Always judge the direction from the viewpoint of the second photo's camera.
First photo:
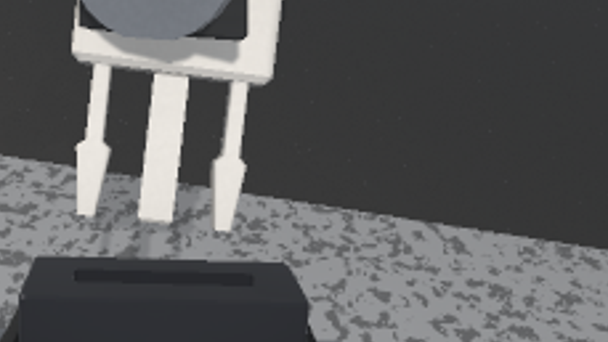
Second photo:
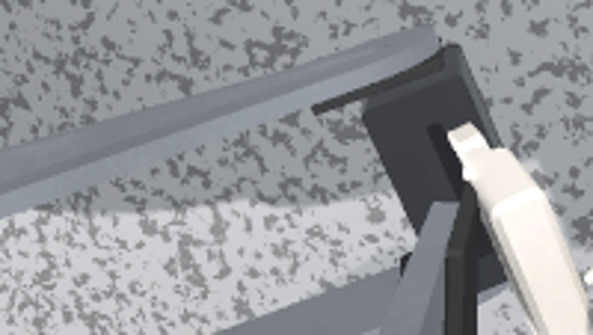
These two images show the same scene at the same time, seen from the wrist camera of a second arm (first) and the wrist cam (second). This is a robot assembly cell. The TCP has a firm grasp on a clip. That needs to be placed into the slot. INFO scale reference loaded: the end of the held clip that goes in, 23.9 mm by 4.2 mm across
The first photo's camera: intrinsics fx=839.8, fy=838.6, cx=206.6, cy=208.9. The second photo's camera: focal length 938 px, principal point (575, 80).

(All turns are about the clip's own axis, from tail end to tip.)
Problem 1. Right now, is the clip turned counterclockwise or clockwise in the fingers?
counterclockwise
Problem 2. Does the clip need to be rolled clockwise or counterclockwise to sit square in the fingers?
clockwise
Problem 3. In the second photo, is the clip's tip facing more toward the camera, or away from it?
away
